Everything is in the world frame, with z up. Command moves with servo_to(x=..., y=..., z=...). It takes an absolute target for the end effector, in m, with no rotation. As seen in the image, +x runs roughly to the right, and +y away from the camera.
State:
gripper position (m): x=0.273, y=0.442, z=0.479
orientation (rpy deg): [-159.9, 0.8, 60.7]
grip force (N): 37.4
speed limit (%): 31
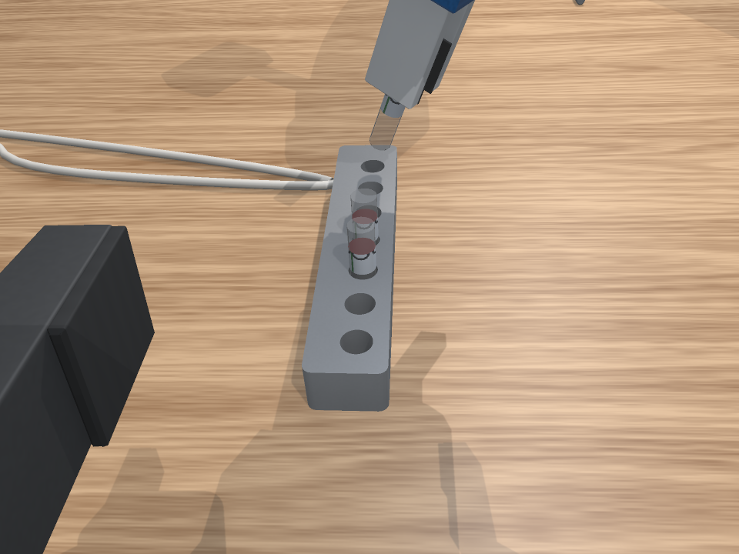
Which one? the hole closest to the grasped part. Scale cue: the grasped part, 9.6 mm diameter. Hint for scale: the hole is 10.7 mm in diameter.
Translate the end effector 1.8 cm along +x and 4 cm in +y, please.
servo_to(x=0.291, y=0.482, z=0.479)
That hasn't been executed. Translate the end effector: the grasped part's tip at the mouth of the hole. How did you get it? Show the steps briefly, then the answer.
Now at x=0.273, y=0.442, z=0.479
Move by x=-0.003, y=0.000, z=-0.011
x: 0.273 - 0.003 = 0.270
y: 0.442 + 0.000 = 0.442
z: 0.479 - 0.011 = 0.468
Answer: servo_to(x=0.270, y=0.442, z=0.468)
